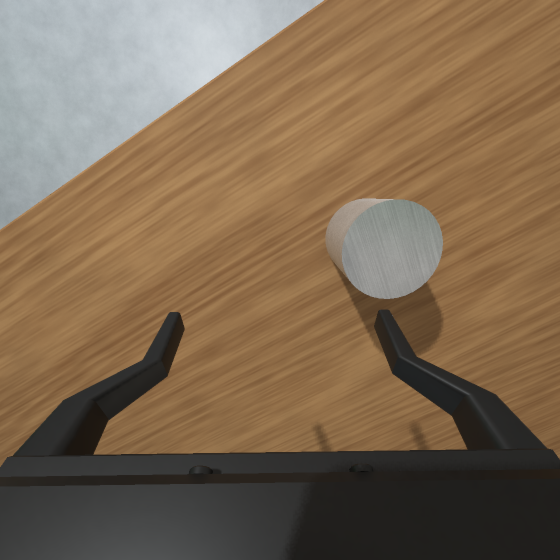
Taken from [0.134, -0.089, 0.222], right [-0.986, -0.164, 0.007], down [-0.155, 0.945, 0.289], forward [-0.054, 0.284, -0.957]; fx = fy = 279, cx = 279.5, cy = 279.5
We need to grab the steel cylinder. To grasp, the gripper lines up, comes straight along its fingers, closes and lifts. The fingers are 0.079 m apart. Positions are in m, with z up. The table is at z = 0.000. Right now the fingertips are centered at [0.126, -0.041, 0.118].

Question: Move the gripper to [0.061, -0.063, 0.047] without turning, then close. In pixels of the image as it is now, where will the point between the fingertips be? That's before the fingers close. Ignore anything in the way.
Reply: [383, 255]

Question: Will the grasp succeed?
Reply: Yes.

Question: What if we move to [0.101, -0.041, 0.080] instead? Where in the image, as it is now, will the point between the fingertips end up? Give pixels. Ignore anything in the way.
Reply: [323, 297]

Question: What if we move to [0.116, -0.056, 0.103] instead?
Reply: [305, 278]

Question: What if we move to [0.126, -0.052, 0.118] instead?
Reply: [283, 294]

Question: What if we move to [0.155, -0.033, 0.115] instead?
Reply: [208, 322]

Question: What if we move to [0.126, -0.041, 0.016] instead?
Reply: [278, 263]

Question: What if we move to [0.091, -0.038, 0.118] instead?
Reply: [359, 338]

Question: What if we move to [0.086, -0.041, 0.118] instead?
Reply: [372, 334]
